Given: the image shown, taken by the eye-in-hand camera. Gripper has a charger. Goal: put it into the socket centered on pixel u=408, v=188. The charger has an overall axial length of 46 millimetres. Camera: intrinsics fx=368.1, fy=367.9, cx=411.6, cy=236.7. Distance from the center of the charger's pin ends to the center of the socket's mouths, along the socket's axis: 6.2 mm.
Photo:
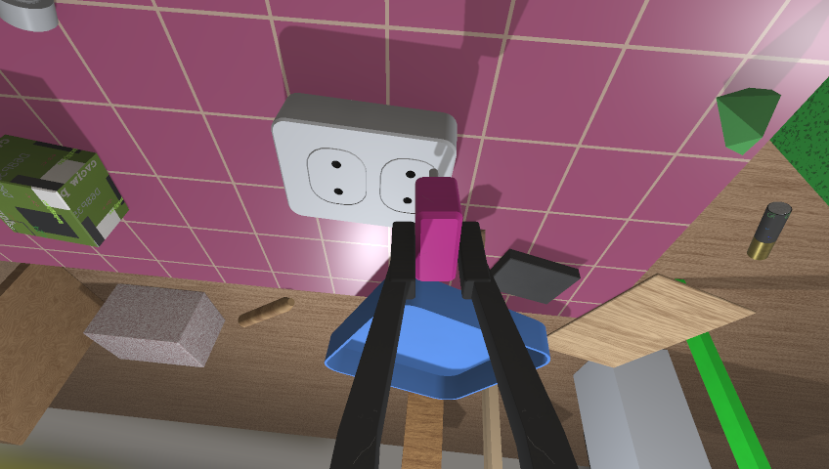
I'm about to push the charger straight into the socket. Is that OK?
No. Swing the charger's back end 5 degrees to the left and 7 degrees further from the camera, pivoting on its leading end. Roll it 6 degrees clockwise, as seen from its back end. Move the charger 12.2 mm to the left and 7.8 mm further from the camera. Then push it straight in.
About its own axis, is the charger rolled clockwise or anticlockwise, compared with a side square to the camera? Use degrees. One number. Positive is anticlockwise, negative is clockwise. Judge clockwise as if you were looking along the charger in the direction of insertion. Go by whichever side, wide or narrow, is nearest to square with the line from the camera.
-5
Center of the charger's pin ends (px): (432, 187)
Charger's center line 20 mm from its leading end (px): (434, 212)
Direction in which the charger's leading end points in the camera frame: [0.00, -0.68, 0.73]
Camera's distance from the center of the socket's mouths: 19.8 cm
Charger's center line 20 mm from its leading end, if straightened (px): (430, 216)
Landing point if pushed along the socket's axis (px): (433, 179)
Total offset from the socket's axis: 14.5 mm
